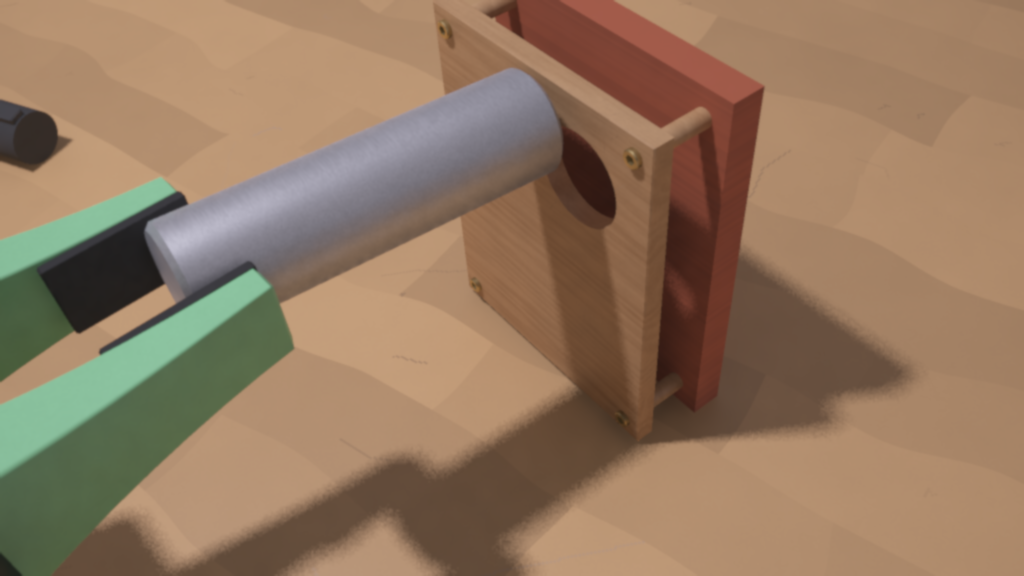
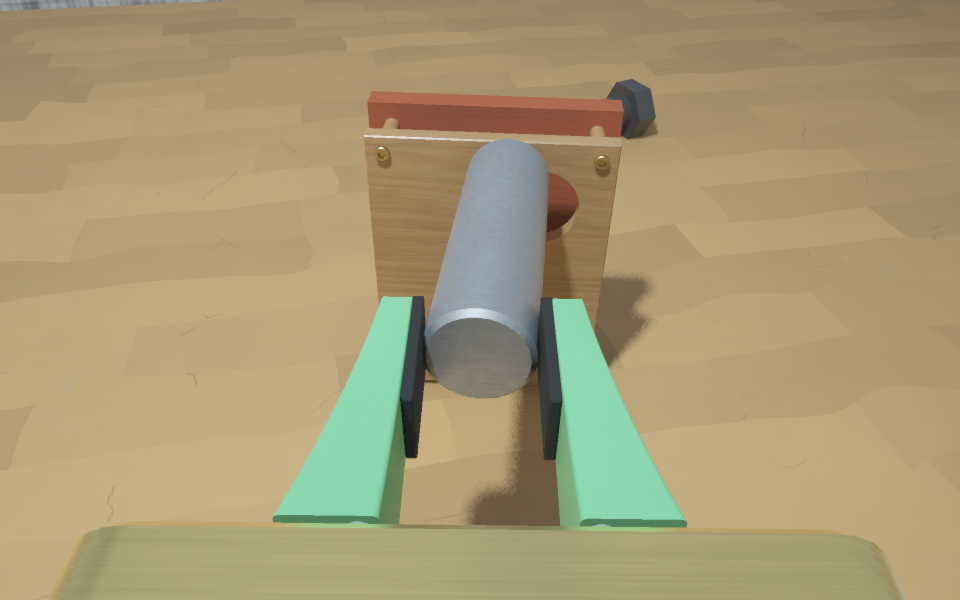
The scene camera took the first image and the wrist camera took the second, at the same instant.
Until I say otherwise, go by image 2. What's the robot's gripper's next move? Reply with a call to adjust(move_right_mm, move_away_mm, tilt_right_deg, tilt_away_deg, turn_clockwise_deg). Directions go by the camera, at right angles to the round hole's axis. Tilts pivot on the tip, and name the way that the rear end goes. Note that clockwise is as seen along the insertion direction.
adjust(9.4, 14.1, 3, 2, 0)
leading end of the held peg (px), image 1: [533, 119]
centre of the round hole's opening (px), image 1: [578, 178]
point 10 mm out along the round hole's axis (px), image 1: [544, 197]
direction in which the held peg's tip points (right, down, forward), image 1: [0.82, -0.43, 0.38]
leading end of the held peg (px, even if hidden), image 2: [508, 175]
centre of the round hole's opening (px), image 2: [538, 208]
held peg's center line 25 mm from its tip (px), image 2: [501, 216]
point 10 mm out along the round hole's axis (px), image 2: [538, 224]
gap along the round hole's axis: 5 mm
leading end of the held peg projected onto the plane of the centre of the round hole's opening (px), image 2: [508, 168]
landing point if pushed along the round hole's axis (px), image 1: [548, 111]
